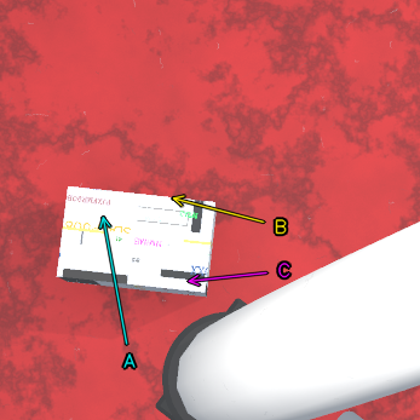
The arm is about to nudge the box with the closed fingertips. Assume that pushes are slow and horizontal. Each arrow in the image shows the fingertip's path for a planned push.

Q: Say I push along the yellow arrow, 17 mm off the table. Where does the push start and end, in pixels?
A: From [263, 222] to [173, 198]

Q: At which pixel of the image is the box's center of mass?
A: [139, 242]

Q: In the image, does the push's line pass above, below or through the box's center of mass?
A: Above it

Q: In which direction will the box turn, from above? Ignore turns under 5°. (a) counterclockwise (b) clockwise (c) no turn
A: a
